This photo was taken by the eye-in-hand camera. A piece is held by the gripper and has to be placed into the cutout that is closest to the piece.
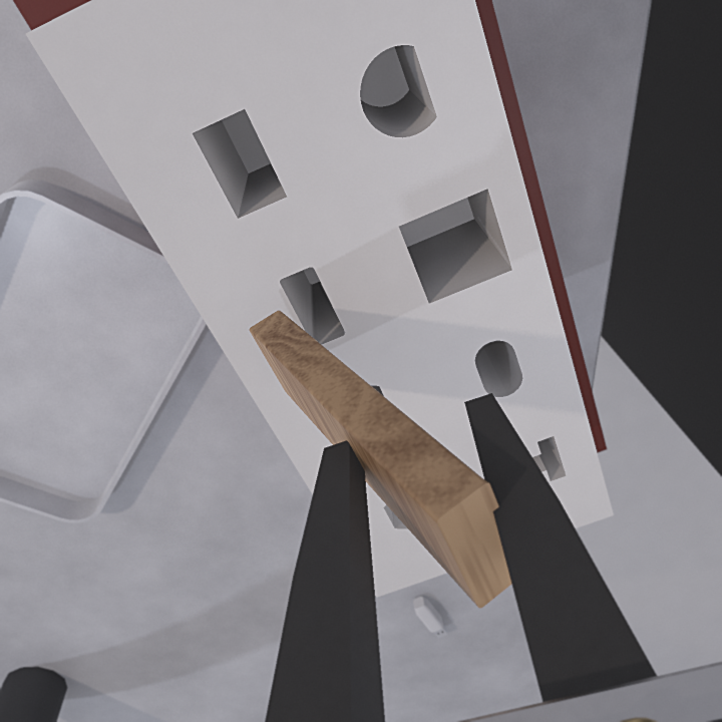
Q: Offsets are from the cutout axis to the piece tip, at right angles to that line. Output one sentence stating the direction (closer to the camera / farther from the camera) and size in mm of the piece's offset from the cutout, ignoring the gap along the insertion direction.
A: The piece is 6.9 mm farther from the camera.
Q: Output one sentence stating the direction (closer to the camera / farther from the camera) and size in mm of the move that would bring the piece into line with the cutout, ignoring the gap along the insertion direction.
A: Move it 6.9 mm closer to the camera.
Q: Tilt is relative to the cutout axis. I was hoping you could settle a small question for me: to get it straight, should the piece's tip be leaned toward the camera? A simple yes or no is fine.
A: Yes
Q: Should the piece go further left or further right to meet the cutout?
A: right
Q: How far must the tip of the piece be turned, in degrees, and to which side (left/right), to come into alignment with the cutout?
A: 21 degrees, right
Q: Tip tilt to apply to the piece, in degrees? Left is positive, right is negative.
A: -21°
